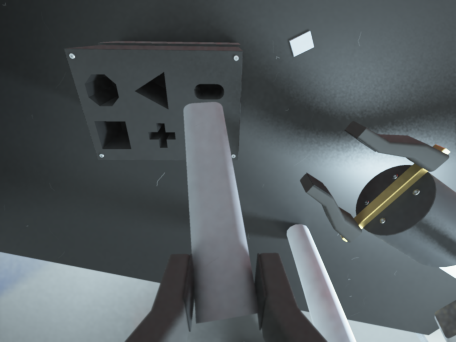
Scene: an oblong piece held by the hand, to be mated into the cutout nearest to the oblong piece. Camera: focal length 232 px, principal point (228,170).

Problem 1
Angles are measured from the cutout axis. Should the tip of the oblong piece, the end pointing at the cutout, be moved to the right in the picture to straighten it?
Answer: Yes
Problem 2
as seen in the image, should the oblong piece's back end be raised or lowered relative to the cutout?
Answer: it should be raised.
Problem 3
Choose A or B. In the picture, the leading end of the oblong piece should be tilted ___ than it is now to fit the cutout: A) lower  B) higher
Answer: A
